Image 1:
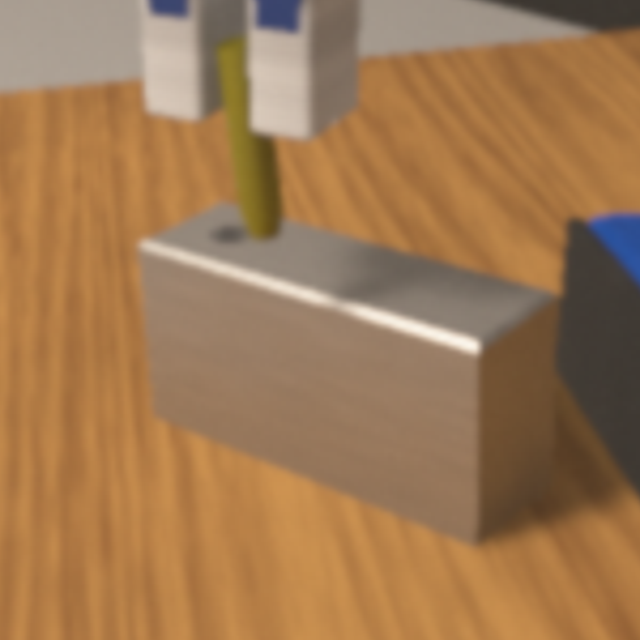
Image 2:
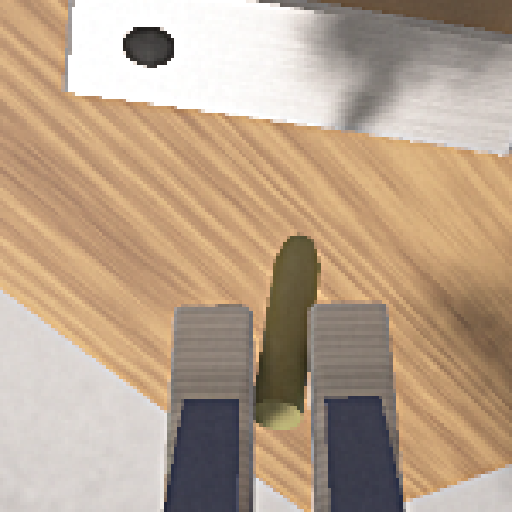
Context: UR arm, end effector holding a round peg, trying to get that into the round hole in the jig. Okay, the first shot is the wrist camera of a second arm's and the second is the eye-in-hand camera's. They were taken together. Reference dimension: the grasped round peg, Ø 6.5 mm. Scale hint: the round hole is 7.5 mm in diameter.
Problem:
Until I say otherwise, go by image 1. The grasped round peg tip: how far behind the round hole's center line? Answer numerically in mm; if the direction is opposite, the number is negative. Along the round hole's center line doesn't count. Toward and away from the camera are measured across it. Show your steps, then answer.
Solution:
Image 1: tip at [265, 235], round hole at [231, 234]
Image 2: tip at [300, 244], round hole at [149, 46]
Let g be the gap along the axis, d the offset away from image 1's camera, and s the offset to the right in image 1
s ≈ 5.2 mm
In image 1 it looks -0.5 mm out along the axis: 0.92 g + 0.4 d = -0.5
In image 2 it looks 23.8 mm out along the axis: 0.63 g - 0.58 d - 0.53 s = 23.8
Solving: g = 13.2 mm, d = -31.5 mm
So: -31.5

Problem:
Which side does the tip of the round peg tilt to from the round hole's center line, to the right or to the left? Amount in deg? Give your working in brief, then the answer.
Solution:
Tip at [265, 235]
20 mm back along its center line: [247, 103]
If it were straight, that would be at [258, 104]
The difference has a component of 11.5 px to the left
At about 7.21 px/mm, that's 11.5 / 7.21 = 1.6 mm
Its back end leans asin(1.6 / 20) = 5° that way, so its tip points to the right
So: right, 5 deg
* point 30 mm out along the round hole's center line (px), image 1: [221, 61]
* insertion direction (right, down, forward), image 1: [0.09, 0.91, 0.41]
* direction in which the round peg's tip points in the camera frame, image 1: [0.17, 0.92, 0.36]
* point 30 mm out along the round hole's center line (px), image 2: [124, 205]
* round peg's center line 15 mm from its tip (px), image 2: [288, 328]
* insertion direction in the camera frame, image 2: [0.06, -0.73, 0.68]
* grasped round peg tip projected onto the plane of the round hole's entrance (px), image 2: [300, 177]
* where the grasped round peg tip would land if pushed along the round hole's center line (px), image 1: [269, 318]

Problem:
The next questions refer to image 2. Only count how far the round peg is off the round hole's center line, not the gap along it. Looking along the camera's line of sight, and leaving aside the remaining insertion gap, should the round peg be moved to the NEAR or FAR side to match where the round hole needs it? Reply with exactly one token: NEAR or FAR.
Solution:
NEAR

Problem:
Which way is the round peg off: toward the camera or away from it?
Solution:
Away from the camera, 22.4 mm.

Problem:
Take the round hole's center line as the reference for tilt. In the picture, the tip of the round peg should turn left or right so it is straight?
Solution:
left

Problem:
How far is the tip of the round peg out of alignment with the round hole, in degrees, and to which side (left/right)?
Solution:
5 degrees, right
